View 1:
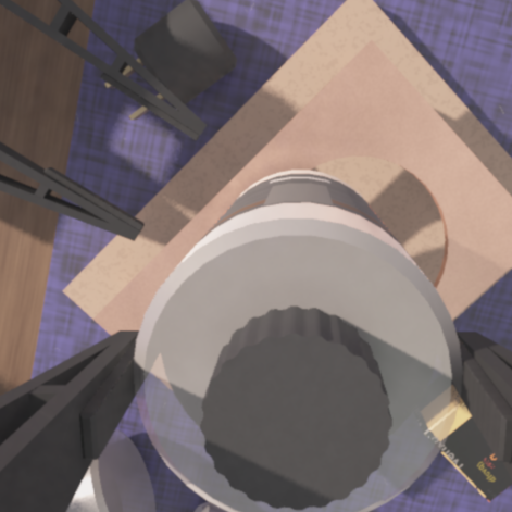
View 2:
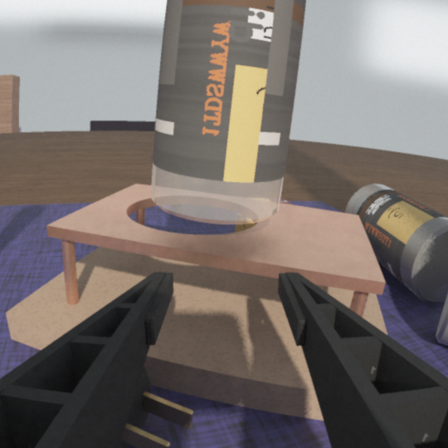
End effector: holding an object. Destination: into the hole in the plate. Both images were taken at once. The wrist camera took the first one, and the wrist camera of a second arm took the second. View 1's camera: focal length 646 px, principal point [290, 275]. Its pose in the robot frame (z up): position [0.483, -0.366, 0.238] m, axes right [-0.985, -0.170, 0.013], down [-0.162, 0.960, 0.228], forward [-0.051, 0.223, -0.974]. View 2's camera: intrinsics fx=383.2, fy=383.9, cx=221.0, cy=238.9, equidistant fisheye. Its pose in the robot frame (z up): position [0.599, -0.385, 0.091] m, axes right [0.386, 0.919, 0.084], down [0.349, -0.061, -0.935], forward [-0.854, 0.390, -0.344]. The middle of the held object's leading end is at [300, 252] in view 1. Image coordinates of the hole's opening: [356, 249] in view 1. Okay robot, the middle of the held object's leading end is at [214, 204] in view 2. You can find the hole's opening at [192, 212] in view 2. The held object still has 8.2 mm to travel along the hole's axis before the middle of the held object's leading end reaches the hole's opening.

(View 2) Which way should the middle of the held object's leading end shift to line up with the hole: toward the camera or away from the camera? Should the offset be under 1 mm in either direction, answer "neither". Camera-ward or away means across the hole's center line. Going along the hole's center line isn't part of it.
away

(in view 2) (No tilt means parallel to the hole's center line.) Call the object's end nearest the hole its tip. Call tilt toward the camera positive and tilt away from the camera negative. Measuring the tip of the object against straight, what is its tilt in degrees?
-2°

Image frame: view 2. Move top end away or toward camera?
away

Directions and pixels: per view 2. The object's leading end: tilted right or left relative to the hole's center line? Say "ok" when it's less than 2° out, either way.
ok

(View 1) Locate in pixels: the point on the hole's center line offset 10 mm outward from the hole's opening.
[360, 255]

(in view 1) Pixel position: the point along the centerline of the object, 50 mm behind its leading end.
[299, 298]

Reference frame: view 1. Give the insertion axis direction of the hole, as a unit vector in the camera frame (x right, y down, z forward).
[-0.01, -0.23, 0.97]

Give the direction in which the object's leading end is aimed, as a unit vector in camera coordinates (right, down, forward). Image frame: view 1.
[0.02, -0.23, 0.97]

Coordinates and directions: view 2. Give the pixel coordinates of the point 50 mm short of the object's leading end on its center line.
[228, 69]

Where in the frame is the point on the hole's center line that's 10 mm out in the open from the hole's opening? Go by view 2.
[194, 188]

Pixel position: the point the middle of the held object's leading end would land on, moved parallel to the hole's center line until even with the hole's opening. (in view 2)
[213, 224]

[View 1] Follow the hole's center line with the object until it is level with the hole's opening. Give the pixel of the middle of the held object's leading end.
[299, 247]

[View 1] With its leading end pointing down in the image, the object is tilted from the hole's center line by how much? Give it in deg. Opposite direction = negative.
0

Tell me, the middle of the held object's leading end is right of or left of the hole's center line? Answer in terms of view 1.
left

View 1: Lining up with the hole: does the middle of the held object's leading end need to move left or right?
right
